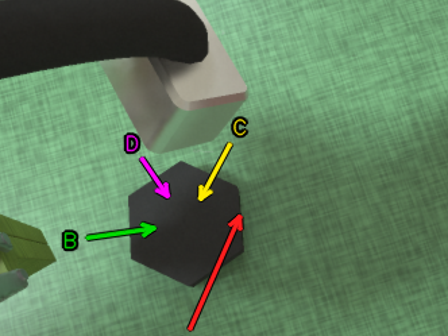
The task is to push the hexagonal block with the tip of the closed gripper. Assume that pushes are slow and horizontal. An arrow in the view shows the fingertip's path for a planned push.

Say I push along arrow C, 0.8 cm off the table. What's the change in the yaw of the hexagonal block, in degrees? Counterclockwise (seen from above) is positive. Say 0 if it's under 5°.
0
